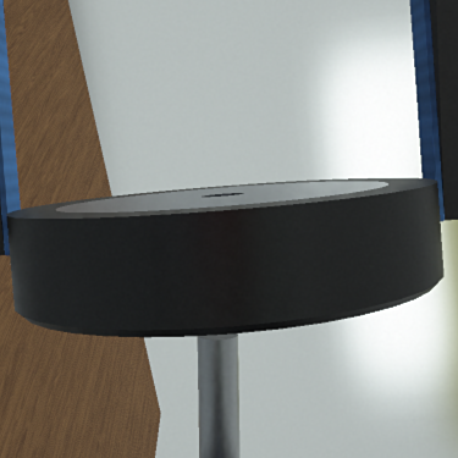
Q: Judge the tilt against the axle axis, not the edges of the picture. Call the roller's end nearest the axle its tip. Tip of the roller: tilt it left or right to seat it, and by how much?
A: Left by 4°
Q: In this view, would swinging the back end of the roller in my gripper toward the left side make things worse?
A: Yes
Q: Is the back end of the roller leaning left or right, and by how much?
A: Left, 4°
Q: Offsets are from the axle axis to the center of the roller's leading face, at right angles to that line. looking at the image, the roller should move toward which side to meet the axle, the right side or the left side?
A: the left side
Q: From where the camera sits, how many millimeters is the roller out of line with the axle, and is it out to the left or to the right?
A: 1.4 mm, to the right
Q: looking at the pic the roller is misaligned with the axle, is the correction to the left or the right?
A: to the left
